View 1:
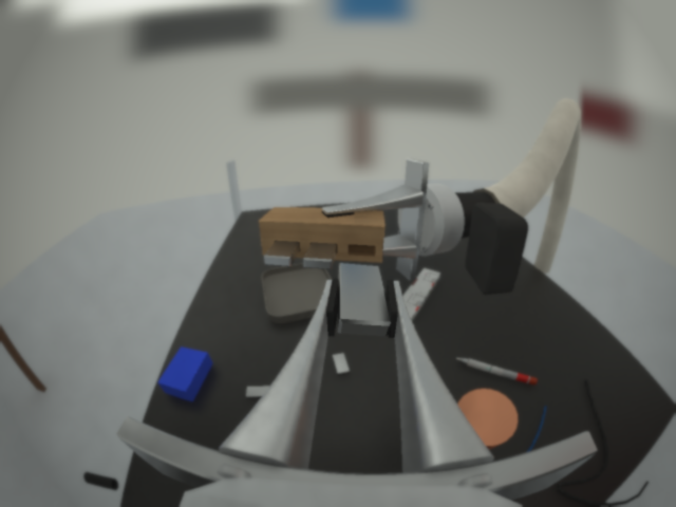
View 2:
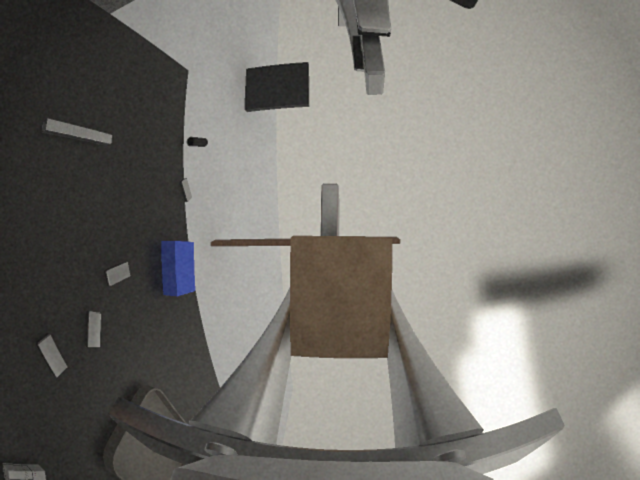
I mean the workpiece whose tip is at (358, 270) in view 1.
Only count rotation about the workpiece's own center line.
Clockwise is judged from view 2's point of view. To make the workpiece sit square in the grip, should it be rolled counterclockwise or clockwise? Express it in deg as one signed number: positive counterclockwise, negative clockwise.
-7.6

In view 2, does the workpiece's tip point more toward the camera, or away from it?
Toward
